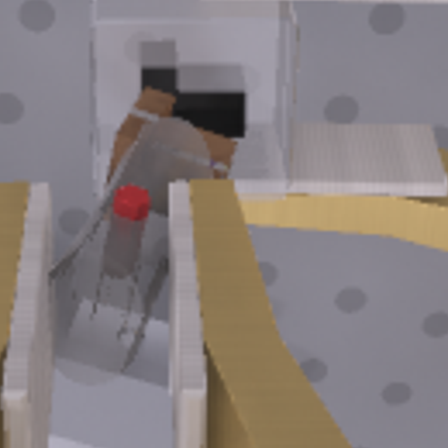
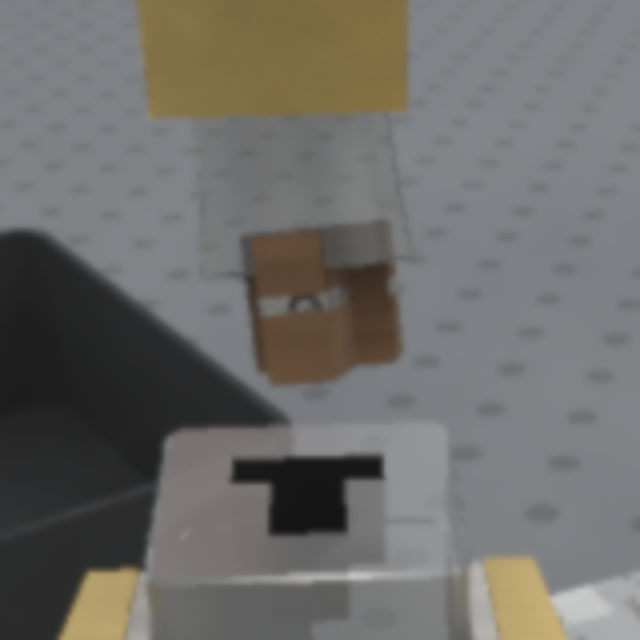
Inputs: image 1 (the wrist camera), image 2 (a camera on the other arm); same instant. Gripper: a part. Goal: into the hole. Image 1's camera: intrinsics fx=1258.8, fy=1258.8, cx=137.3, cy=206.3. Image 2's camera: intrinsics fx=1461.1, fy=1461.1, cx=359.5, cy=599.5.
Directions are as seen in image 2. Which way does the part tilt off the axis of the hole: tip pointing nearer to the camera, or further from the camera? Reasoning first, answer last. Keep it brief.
If it were straight, the part would be seen about 65° from end-on
It's seen about 83° from end-on
Its tail end leans 83 - 65 = 18° further from the camera, so its tip points nearer to the camera
Answer: Nearer
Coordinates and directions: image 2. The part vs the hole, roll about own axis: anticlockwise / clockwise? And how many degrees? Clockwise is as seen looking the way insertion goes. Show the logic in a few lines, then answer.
Across its tip, its midline runs from (251, 379) to (388, 368)
Matched to the hole, that would run from (249, 381) to (389, 366)
So it's rolled about 12° clockwise
Answer: 12° clockwise
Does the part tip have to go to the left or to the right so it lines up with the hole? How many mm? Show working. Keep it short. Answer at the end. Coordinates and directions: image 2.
Tip at (319, 373), hole at (307, 493)
Gap along the axis ≈ 10.9 mm
Pushed straight in, it lands at (323, 484)
Its miss has a component of 16.3 px to the right
Scale that way ≈ 11.21 px/mm
Offset = 16.3 / 11.21 = 1.5 mm
Answer: 1.5 mm left
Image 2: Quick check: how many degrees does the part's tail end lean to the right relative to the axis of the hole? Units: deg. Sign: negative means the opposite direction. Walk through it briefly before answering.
Tip at (319, 373)
20 mm back along its center line: (291, 129)
If it were straight, that would be at (309, 139)
The difference has a component of 18.1 px to the left
At about 12.53 px/mm, that's 18.1 / 12.53 = 1.4 mm
Its tail end leans asin(1.4 / 20) = 4° that way, so its tip points to the right
Answer: -4
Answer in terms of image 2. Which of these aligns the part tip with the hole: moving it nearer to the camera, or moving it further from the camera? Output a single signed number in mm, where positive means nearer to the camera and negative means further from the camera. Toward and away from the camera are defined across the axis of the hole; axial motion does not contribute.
1.5
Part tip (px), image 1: (185, 142)
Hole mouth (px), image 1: (193, 115)
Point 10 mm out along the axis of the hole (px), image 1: (197, 149)
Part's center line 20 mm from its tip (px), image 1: (136, 232)
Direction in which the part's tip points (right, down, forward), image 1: [0.30, -0.54, 0.78]
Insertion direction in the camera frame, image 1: [-0.01, -0.50, 0.87]
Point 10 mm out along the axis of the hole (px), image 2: (303, 391)
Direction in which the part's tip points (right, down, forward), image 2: [0.11, 0.96, 0.28]
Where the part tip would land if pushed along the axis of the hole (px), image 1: (181, 105)
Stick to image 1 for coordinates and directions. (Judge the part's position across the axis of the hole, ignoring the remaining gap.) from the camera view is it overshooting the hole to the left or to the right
to the left
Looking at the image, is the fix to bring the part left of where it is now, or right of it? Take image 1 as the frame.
The fix is to bring it right.
